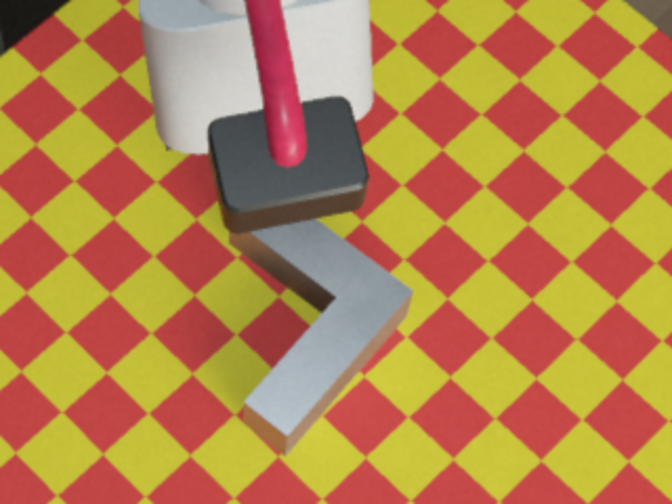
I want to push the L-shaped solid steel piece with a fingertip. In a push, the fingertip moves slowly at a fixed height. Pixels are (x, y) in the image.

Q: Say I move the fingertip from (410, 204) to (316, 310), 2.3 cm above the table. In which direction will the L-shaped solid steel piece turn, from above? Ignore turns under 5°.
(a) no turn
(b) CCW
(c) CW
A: a
